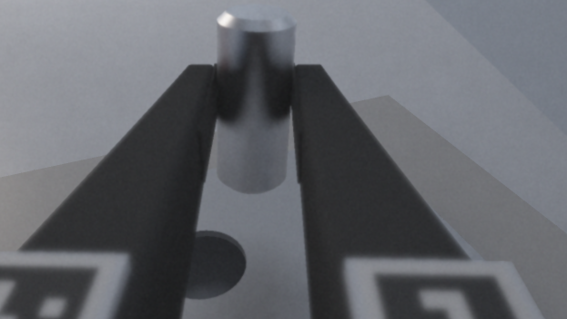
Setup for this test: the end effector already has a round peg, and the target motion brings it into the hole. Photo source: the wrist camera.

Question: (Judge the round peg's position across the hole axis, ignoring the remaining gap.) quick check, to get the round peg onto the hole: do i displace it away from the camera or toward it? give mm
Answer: toward the camera, 9.6 mm

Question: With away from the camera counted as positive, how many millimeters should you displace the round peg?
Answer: -9.6 mm

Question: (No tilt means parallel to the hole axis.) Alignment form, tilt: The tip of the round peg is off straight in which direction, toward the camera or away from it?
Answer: The tip is off straight by 5° toward the camera.

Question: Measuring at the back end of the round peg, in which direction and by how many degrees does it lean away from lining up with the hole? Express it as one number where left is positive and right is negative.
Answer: -3°

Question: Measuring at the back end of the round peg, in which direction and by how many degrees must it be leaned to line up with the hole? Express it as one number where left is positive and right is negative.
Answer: +3°

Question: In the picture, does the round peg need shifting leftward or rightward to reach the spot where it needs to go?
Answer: It needs shifting leftward.
